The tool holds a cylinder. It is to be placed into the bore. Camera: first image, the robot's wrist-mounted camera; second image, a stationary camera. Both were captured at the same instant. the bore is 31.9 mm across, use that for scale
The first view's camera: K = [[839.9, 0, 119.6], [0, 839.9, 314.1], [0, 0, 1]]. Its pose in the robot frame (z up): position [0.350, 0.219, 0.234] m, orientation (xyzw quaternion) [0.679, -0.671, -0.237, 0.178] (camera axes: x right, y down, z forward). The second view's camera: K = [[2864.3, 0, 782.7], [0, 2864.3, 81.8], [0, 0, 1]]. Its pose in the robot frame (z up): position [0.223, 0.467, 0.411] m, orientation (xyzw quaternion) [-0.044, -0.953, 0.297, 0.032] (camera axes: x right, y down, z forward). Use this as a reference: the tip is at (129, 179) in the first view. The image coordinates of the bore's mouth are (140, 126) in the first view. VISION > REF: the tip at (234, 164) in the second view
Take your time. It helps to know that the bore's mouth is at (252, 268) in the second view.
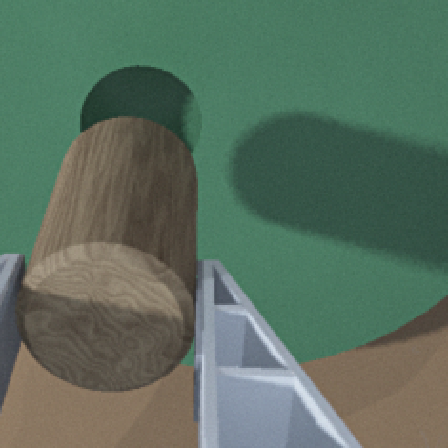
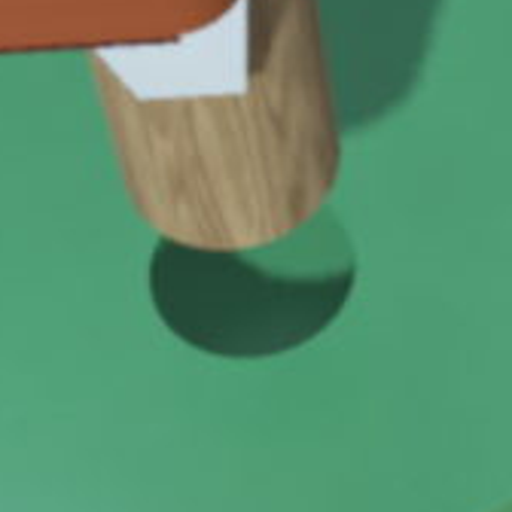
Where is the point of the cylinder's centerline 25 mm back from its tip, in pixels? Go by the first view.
(120, 231)

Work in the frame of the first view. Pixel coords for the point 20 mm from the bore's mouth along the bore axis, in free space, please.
(135, 157)

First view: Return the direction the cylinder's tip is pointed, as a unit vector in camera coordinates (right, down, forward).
[0.08, -0.56, 0.82]

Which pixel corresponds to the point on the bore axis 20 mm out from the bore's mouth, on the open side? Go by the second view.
(237, 199)

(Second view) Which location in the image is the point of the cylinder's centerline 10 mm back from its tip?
(225, 126)

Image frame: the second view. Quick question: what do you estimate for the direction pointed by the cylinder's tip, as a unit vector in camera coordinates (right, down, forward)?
[-0.03, 0.57, 0.82]

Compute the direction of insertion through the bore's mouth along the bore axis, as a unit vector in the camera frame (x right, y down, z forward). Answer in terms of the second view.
[-0.03, 0.57, 0.82]

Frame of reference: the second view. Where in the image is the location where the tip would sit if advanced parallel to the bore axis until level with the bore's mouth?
(258, 271)

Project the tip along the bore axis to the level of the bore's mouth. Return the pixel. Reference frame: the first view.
(138, 129)

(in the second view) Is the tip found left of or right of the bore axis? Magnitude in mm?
0.7 mm right

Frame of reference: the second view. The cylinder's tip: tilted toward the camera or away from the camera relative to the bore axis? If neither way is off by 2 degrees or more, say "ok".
ok
